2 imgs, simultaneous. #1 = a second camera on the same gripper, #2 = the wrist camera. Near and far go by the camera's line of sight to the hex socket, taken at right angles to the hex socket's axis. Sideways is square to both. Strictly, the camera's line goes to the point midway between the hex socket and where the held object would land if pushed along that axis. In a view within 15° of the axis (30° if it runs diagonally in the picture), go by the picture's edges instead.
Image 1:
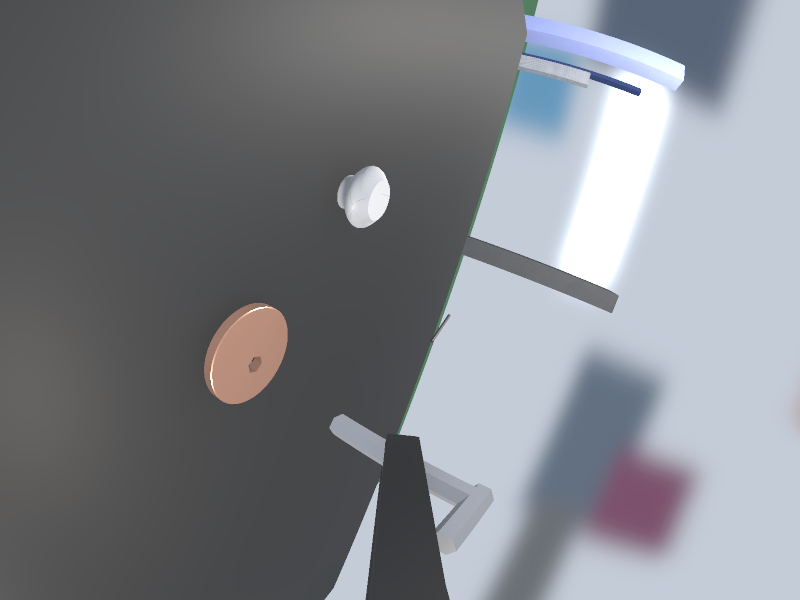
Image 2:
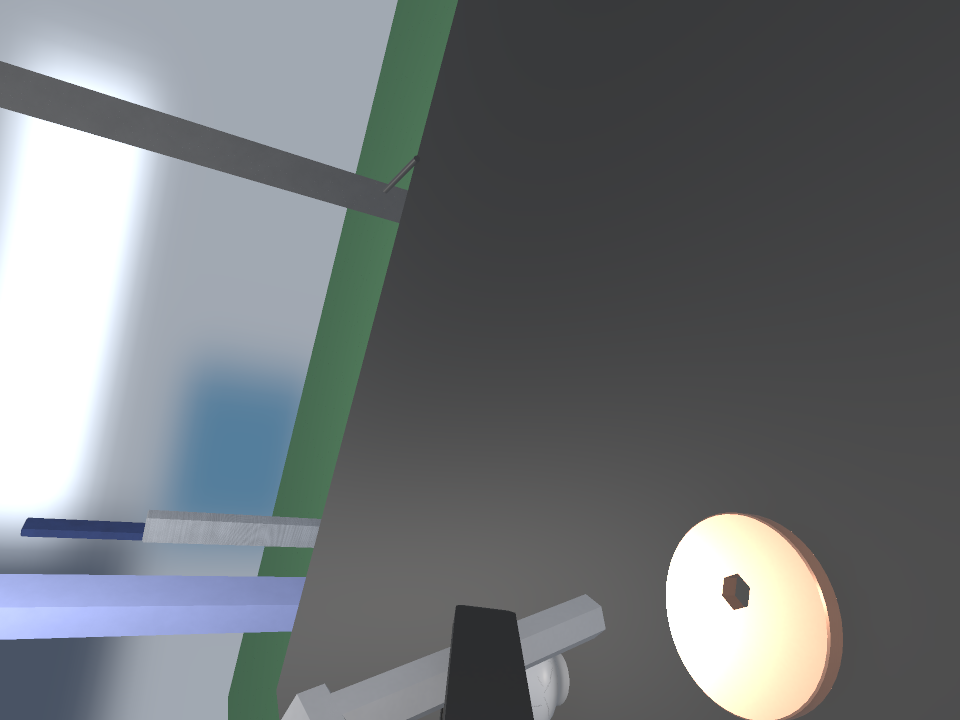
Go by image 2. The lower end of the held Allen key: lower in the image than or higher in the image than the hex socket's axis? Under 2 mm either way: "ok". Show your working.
Tip at (591, 615), hex socket at (735, 591)
Gap along the axis ≈ 44.6 mm
Pushed straight in, it lands at (752, 611)
Its miss has a component of 20.5 px down in the image
Scale that way ≈ 4.85 px/mm
Offset = 20.5 / 4.85 = 4.2 mm
So: Lower
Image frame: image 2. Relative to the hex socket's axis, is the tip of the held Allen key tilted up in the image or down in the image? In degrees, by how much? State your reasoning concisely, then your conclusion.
Tip at (591, 615)
30 mm back along its center line: (461, 670)
If it were straight, that would be at (447, 618)
The difference has a component of 51.3 px down in the image
At about 6.8 px/mm, that's 51.3 / 6.8 = 7.5 mm
Its back end leans asin(7.5 / 30) = 14° that way, so its tip points up in the image
So: Up, 14 deg
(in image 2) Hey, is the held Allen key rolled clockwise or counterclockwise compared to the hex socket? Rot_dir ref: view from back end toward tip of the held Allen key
Counterclockwise
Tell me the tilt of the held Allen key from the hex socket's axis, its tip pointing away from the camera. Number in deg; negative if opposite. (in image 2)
+6
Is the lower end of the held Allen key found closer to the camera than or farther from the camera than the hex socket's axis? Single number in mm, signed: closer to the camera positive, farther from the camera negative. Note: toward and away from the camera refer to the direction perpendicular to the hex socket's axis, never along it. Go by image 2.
+3.6
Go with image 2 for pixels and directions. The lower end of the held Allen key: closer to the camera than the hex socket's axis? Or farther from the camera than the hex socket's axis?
Closer
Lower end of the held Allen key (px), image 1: (336, 423)
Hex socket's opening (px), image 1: (255, 364)
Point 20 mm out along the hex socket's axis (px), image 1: (291, 387)
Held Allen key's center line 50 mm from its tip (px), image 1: (465, 496)
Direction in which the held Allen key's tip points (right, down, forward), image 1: [-0.80, -0.26, 0.55]
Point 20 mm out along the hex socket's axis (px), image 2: (671, 591)
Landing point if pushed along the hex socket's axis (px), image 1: (246, 365)
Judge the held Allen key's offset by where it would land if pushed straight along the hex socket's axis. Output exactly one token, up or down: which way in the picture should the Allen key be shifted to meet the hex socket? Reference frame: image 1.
up
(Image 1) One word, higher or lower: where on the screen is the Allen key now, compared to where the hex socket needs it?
lower
